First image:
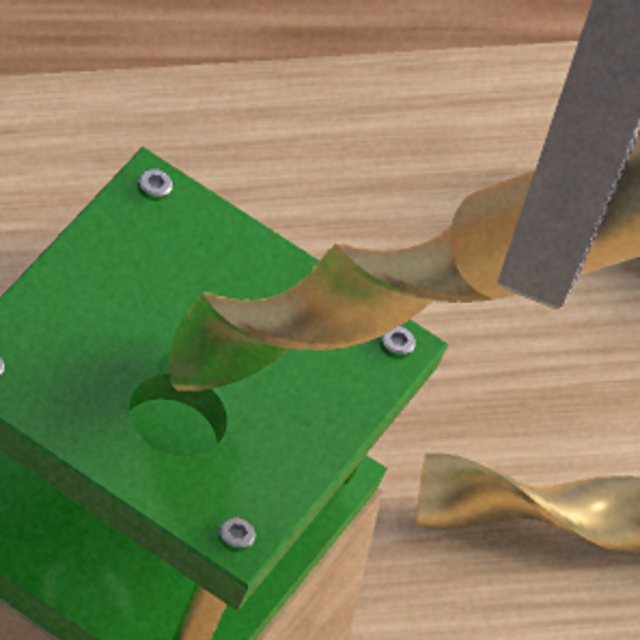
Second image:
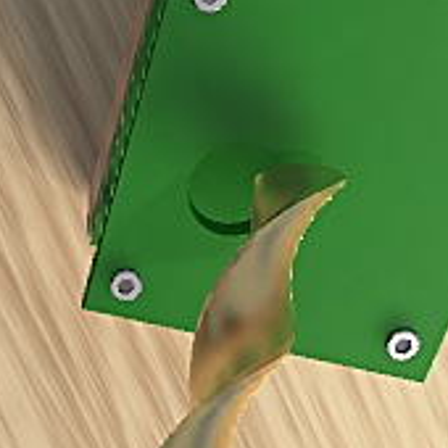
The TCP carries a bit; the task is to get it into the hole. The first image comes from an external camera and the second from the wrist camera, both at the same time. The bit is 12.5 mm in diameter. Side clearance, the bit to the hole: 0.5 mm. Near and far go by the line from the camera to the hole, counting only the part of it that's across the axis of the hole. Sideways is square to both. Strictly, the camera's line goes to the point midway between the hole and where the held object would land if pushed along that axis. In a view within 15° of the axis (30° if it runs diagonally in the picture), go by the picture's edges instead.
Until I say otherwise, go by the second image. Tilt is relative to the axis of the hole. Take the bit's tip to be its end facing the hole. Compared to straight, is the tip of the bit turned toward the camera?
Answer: Yes
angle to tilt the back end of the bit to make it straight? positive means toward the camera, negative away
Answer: +22°
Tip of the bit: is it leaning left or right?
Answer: Right.
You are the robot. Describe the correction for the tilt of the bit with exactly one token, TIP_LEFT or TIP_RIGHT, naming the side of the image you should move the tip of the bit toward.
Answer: TIP_LEFT
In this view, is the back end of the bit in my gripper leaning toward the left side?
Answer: Yes
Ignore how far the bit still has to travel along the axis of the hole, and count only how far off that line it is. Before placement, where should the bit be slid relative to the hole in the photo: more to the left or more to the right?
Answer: It should be slid more to the left.
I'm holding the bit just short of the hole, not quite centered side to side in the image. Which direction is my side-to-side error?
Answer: Rightward.
